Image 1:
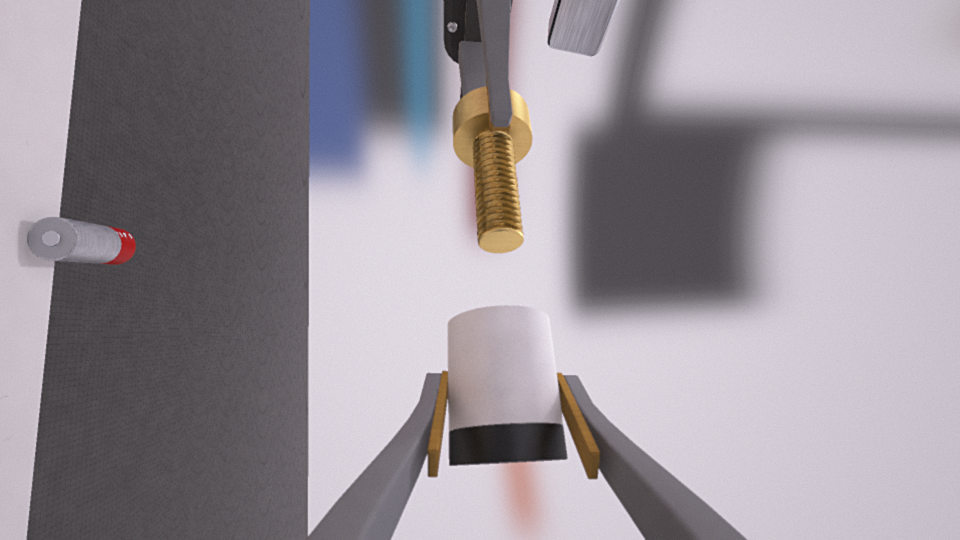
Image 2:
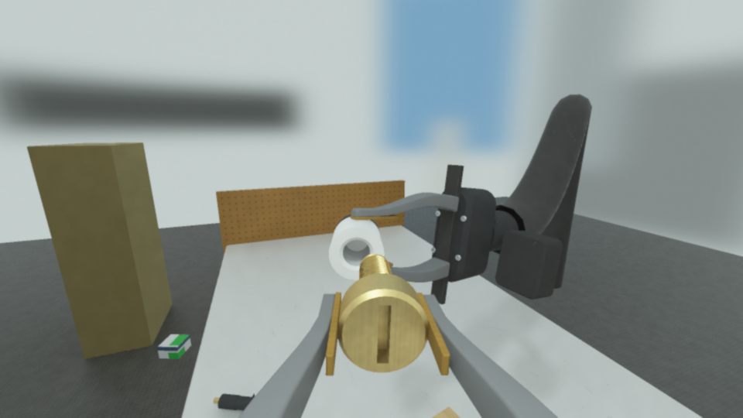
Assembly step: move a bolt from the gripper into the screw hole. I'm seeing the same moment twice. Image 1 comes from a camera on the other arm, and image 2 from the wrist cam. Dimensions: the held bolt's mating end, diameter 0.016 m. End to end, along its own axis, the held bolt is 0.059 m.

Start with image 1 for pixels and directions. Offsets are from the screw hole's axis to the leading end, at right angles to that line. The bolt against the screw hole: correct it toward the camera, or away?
away
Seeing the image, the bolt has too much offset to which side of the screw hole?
The right
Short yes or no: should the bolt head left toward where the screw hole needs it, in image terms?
Yes
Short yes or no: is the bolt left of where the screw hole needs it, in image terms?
No
